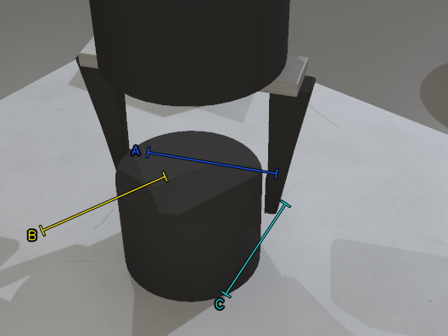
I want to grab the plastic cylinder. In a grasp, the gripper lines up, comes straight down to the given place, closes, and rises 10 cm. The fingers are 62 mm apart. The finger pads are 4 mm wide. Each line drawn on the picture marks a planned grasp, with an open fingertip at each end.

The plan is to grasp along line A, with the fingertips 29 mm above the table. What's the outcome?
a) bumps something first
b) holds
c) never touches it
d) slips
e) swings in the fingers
d
